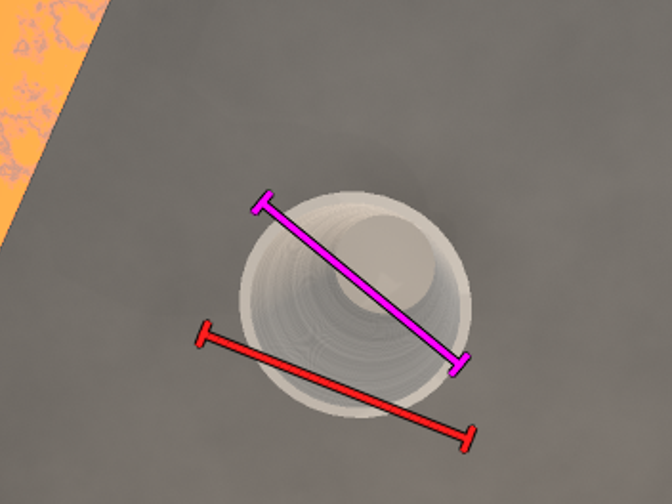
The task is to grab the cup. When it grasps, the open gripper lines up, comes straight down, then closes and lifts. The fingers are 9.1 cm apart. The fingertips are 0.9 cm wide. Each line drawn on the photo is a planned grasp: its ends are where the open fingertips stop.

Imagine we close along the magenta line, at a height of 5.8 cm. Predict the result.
It's held firmly, and lifts cleanly.
